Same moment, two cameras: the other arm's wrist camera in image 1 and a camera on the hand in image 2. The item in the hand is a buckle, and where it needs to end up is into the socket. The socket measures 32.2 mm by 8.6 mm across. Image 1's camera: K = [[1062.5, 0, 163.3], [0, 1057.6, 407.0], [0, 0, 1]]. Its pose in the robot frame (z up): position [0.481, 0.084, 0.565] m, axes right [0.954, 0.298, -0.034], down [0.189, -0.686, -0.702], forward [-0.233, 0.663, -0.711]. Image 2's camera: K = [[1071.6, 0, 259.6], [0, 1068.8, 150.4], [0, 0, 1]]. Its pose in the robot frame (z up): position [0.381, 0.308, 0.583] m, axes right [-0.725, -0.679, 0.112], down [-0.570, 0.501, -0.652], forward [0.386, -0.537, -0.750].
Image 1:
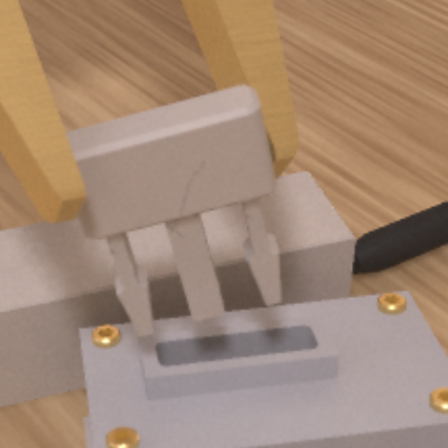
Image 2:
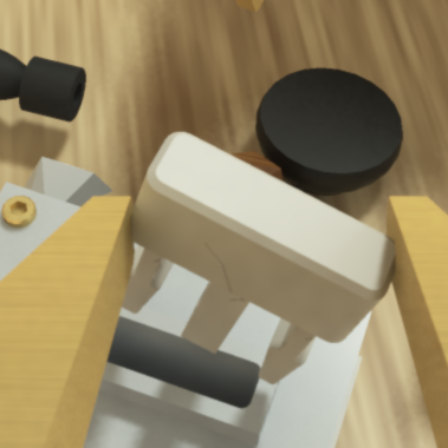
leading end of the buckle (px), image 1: [207, 308]
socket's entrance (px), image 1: [236, 345]
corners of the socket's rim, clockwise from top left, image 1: [154, 342], [309, 324], [320, 348], [159, 367]
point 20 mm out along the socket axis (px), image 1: [235, 259]
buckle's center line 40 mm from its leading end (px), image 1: [155, 122]
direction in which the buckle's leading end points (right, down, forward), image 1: [0.24, 0.73, 0.64]
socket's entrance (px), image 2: [166, 356]
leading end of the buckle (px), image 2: [206, 327]
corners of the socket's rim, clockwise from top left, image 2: [88, 304], [264, 365], [247, 411], [67, 348]
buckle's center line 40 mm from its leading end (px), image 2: [276, 212]
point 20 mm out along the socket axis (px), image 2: [166, 304]
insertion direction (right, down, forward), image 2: [-0.07, 0.56, 0.82]
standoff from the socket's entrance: 11.2 mm
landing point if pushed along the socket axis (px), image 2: [204, 355]
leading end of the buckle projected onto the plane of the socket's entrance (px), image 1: [209, 355]
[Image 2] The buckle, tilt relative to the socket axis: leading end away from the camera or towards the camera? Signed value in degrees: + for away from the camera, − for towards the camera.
2
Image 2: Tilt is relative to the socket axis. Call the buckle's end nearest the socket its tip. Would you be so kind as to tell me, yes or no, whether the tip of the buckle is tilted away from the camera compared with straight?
Yes
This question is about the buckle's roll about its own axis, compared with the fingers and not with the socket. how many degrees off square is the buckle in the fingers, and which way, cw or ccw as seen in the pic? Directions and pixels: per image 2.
23° cw
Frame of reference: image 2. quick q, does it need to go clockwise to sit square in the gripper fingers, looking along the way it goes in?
no
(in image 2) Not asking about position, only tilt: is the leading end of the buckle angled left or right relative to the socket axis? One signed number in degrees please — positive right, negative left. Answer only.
-11
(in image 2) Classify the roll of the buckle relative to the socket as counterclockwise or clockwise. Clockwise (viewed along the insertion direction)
clockwise
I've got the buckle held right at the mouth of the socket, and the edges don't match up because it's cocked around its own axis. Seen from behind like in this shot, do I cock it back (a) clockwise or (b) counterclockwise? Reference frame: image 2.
b
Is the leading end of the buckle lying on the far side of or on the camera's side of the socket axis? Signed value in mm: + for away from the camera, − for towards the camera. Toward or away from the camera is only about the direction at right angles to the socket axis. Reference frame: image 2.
0.5
